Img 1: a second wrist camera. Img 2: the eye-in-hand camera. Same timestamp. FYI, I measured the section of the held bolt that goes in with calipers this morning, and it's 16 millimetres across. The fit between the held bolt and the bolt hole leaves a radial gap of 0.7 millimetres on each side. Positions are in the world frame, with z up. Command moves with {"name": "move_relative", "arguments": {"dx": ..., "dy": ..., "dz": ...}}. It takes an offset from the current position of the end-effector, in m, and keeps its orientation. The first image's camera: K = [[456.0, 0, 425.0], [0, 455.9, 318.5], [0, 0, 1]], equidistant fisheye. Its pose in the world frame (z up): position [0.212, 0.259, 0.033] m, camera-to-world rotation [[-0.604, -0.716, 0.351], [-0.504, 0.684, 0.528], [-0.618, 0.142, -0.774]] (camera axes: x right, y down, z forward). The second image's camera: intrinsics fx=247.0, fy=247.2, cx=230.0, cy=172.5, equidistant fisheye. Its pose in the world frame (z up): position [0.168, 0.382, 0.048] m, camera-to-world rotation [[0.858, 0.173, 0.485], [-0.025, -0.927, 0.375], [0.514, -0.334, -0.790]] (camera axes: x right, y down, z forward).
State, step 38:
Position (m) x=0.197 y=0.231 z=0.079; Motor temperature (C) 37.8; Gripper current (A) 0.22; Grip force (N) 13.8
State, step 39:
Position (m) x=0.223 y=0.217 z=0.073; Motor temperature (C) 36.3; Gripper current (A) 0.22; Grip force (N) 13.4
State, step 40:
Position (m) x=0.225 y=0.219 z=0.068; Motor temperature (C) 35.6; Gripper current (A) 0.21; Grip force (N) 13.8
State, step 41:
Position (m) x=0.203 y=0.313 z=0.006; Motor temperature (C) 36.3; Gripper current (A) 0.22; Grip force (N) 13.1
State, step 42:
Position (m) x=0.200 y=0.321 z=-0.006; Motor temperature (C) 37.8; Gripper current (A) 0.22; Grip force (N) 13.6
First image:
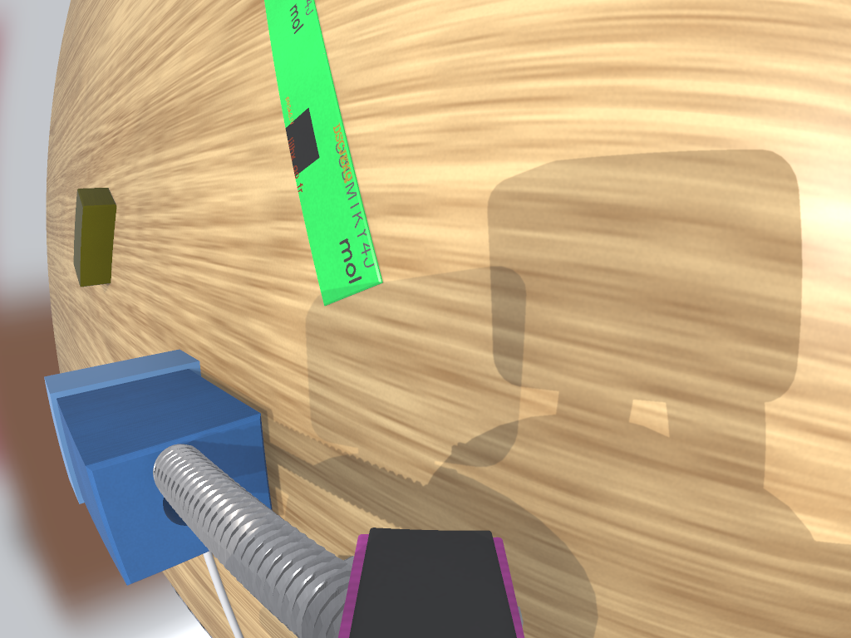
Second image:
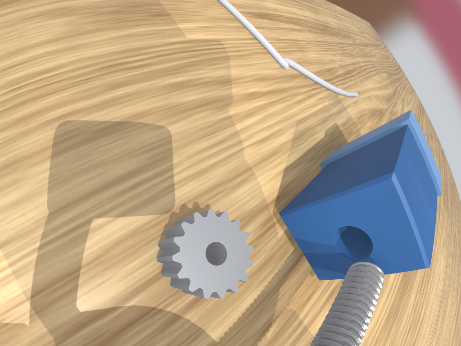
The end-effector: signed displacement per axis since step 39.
x=-0.023 y=0.104 z=-0.079
